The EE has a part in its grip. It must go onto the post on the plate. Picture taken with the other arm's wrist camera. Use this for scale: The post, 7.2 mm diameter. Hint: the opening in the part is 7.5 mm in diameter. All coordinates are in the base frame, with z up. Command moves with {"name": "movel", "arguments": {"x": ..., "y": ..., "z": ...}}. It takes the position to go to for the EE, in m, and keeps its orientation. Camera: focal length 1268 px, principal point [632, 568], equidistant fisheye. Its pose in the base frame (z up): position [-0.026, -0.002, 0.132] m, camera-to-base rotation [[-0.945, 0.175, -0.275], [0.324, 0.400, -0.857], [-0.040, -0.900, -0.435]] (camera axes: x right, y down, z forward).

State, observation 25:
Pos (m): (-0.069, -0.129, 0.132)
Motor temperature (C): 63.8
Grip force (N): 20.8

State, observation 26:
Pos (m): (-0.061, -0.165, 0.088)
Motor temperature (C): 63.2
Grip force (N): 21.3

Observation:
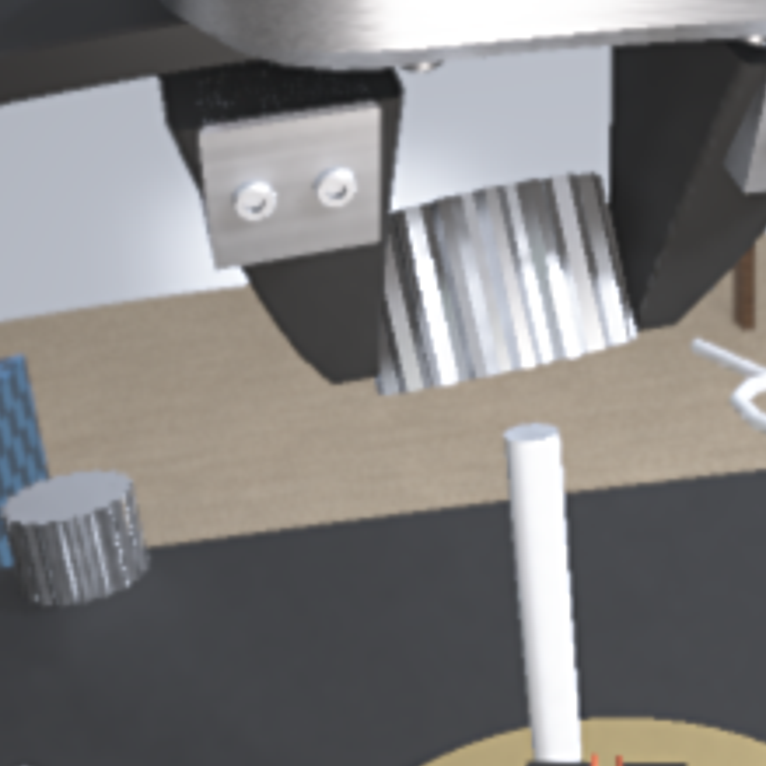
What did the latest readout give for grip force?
21.3 N
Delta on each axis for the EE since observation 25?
(0.008, -0.036, -0.044)
